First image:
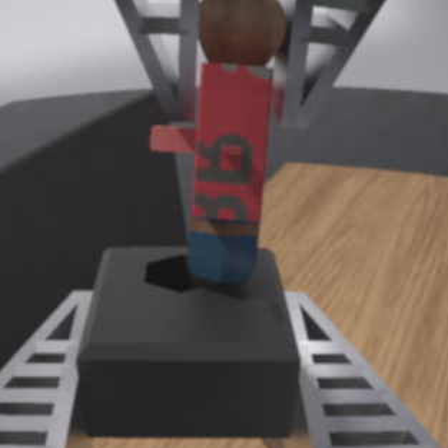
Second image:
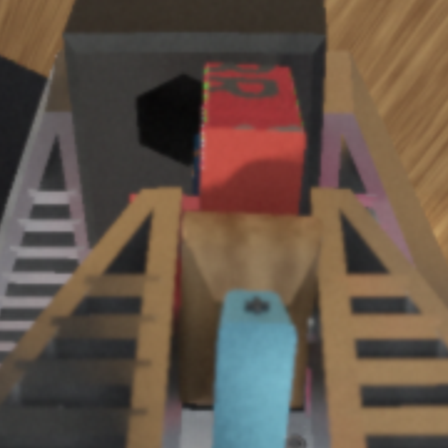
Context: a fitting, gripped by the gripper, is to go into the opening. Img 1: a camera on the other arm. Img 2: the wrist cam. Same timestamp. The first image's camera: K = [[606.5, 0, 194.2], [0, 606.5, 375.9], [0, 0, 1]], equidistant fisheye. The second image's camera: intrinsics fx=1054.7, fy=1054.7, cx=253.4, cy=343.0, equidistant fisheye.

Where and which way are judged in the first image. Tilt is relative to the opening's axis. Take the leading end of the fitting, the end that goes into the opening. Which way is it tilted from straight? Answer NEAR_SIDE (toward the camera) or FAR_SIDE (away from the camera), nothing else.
NEAR_SIDE
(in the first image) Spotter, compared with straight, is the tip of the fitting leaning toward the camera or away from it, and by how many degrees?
Toward the camera, 13°
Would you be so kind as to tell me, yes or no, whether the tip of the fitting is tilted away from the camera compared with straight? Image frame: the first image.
No
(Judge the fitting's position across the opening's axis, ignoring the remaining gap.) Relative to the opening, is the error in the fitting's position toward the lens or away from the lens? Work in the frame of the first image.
Toward the lens
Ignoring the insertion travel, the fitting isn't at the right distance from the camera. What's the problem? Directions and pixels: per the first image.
It's too close to the camera.
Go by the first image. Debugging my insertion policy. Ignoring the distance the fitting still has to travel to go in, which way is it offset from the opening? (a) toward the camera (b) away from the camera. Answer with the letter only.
a
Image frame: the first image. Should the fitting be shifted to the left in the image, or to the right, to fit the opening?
It should be shifted to the left.
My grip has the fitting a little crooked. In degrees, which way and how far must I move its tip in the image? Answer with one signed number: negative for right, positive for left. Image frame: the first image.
-3°
